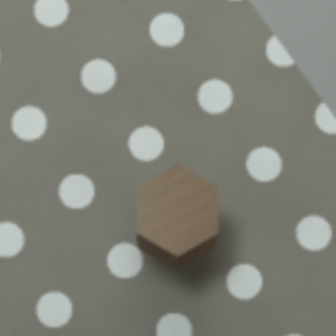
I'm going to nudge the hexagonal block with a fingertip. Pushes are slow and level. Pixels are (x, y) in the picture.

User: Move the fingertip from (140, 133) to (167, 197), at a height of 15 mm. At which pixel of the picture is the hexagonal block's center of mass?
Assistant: (176, 218)

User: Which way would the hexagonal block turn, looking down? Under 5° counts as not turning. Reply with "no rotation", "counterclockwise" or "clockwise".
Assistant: no rotation
